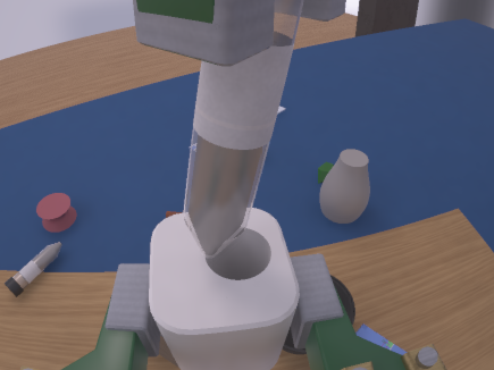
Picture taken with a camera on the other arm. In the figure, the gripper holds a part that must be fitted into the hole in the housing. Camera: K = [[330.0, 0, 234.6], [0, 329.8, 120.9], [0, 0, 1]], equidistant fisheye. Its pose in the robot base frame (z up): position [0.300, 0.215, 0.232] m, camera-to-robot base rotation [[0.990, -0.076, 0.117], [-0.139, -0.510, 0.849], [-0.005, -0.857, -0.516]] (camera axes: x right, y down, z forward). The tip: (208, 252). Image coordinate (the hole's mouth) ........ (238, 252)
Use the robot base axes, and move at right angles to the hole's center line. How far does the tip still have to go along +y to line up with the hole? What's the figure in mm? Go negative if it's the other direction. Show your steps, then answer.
Move right ≈ 6.6 mm, along [1.00, -0.08, 0.00]
Move to the far side ≈ 0.1 mm, along [0.08, 1.00, 0.01]
y: 6.6 × -0.08 + 0.1 × 1.0 = -0.4 mm
=> -0.4

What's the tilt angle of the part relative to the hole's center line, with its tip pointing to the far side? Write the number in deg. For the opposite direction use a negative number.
-3

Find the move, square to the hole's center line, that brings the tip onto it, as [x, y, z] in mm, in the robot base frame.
[6.6, -0.4, 0.0]

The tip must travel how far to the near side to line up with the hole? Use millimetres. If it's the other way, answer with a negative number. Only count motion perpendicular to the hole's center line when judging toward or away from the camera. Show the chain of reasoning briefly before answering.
Tip at (208, 252), hole at (238, 252)
Gap along the axis ≈ 0.5 mm
Pushed straight in, it lands at (209, 253)
Its miss has a component of 0.5 px to the near side
Scale that way ≈ 3.47 px/mm
Offset = 0.5 / 3.47 = 0.1 mm
=> -0.1

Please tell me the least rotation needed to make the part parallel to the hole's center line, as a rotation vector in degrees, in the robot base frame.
[3, -10, 0]

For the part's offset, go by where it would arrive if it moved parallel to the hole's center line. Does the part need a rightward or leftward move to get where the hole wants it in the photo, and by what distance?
Rightward, 6.6 mm

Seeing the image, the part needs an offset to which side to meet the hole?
The right

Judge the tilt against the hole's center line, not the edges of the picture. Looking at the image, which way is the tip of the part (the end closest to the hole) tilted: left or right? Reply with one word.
left

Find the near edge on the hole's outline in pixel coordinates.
(240, 280)

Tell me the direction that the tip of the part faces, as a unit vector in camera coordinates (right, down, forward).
[-0.17, 0.87, 0.45]

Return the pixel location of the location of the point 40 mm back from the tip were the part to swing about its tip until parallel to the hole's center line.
(195, 93)
